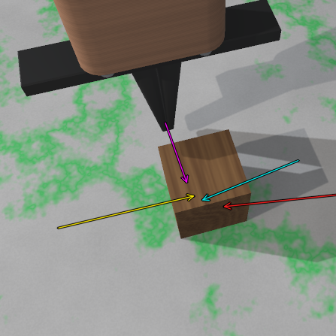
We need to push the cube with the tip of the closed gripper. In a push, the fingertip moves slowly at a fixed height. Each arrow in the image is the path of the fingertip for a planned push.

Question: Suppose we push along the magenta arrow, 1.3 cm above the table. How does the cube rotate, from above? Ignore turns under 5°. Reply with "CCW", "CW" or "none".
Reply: CCW

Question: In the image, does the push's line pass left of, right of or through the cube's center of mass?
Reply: Left of it

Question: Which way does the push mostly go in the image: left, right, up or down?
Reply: down
